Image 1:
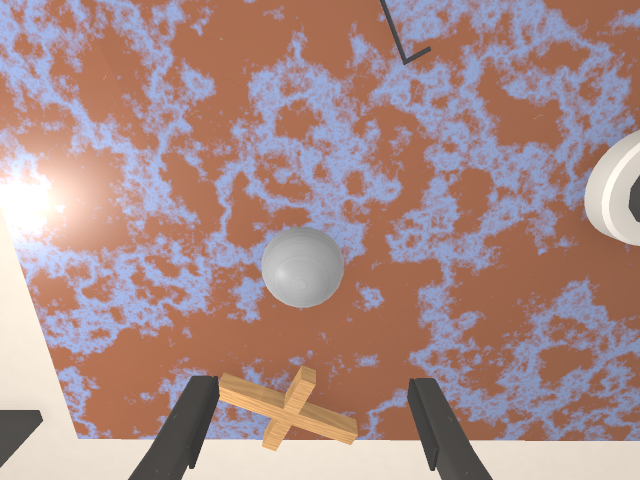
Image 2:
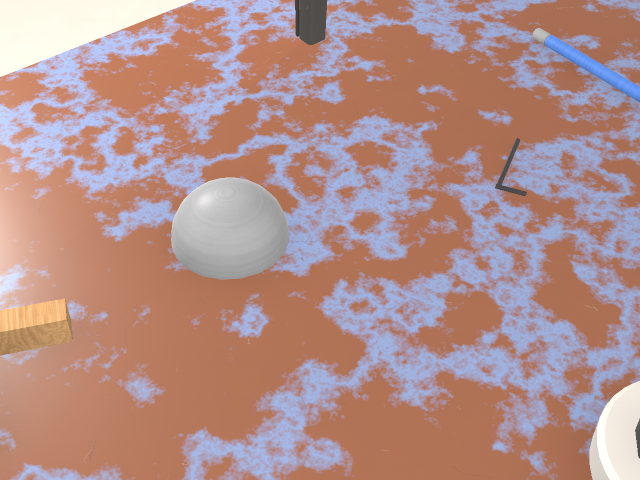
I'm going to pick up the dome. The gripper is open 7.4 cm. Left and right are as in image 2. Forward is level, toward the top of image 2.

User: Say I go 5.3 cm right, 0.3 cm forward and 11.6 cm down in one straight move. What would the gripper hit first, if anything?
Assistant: Nothing
